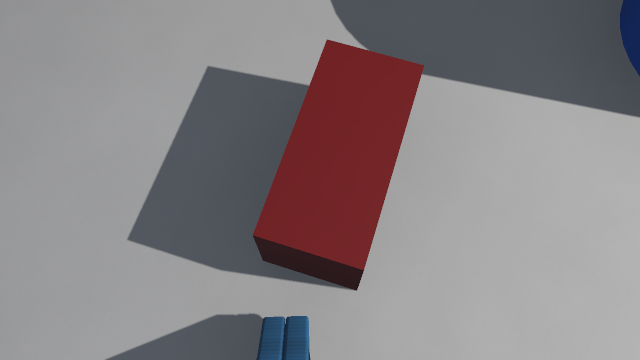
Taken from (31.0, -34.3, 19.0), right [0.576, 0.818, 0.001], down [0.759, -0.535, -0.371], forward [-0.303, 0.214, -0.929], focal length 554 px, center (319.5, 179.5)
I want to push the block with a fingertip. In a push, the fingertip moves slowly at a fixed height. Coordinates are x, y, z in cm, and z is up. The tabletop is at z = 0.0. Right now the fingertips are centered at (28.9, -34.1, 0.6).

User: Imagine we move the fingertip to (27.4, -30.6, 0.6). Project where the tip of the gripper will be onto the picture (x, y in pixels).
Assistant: (348, 240)

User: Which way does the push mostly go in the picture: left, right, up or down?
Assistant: up

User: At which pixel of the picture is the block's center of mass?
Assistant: (341, 165)

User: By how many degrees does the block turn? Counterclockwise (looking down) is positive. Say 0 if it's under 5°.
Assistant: 15

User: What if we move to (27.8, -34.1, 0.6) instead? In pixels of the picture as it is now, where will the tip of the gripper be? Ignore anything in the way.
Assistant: (269, 310)
